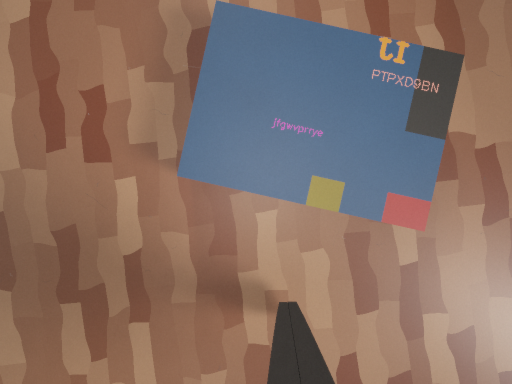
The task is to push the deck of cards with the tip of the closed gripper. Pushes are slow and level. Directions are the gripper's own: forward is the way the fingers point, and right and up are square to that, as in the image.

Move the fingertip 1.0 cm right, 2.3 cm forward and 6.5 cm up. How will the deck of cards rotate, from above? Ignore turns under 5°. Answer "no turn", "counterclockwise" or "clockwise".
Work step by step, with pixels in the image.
The push goes from (287, 311) to (308, 154).
In the image, it goes mostly up.
The center of mass is at (314, 122).
The push's line passes through the center of mass.
Pushing up, through the center of mass, slides it with almost no turn.
Answer: no turn
